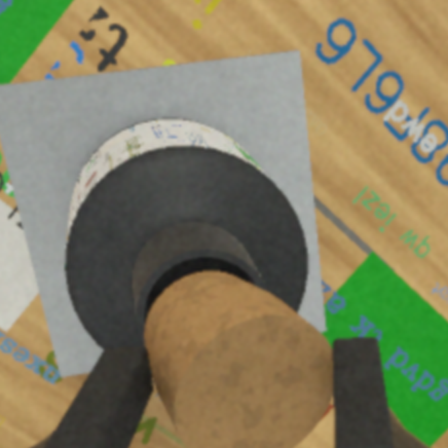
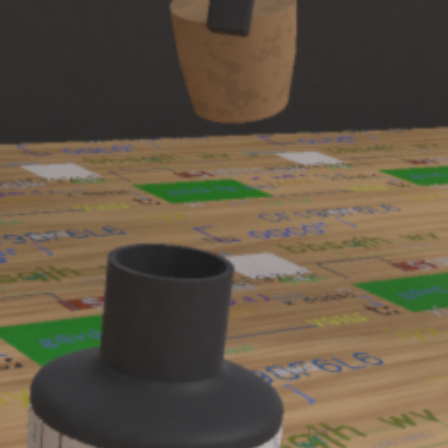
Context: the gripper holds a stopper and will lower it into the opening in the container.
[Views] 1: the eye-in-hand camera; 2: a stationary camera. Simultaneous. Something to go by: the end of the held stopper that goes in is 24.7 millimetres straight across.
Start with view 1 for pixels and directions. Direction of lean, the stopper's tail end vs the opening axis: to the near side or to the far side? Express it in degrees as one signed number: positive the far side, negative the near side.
11.5
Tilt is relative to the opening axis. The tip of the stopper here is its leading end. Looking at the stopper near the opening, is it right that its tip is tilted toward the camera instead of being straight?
Yes
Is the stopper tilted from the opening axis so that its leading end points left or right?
left
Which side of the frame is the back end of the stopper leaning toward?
Right
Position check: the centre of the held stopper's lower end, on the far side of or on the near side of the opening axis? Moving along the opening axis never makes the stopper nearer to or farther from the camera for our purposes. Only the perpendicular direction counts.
near side
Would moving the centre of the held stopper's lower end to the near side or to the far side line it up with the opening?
far side
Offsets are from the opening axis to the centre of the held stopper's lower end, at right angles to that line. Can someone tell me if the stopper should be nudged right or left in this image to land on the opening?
It should be nudged right.
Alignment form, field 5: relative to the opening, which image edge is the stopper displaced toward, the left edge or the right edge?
Left edge
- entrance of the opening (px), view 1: (205, 315)
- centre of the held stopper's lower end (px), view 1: (203, 327)
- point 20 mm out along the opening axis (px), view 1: (217, 350)
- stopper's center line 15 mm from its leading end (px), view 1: (238, 370)
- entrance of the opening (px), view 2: (171, 261)
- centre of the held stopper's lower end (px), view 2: (240, 103)
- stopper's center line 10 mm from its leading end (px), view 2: (237, 59)
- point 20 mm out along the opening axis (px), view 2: (180, 173)
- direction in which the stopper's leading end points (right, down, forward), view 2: [0.09, 0.83, 0.56]
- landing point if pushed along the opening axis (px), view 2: (222, 264)
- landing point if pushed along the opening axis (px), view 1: (183, 266)
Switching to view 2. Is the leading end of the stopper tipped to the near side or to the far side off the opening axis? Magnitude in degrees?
13.2° to the far side
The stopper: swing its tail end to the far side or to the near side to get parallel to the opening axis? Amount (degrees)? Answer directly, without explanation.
13.2° to the far side
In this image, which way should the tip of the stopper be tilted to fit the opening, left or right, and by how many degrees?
Left, 10.3 degrees
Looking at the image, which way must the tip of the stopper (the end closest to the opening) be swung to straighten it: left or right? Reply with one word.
left
